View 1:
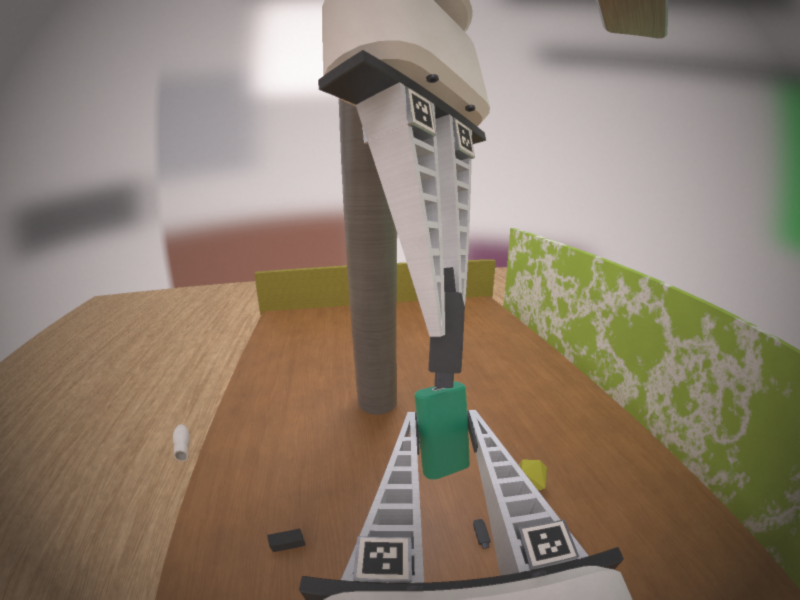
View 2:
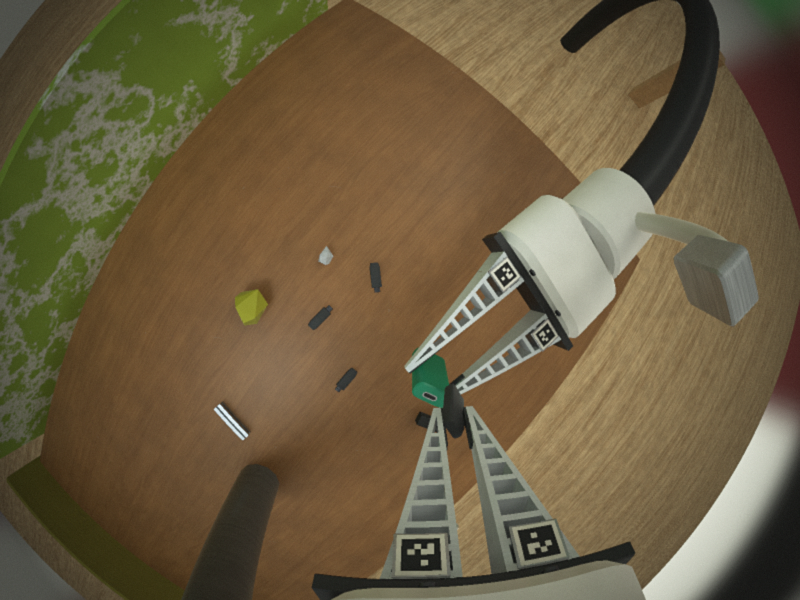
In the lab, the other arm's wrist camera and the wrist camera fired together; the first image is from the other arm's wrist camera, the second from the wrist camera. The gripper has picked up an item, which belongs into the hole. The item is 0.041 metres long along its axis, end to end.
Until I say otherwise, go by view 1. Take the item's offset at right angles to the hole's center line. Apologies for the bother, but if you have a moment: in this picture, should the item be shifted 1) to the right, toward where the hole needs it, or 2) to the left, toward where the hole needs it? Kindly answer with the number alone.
2
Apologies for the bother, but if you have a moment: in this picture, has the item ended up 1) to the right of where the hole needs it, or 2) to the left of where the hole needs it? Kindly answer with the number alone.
1
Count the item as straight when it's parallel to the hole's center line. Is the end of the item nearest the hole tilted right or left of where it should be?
left
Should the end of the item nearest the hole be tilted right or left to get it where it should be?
right
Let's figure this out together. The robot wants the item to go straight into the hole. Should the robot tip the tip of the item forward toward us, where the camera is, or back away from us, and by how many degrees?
Back away from us, 4.1 degrees.
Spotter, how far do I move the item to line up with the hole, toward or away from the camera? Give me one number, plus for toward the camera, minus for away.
-17.5 mm
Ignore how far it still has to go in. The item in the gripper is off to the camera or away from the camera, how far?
To the camera, 17.5 mm.
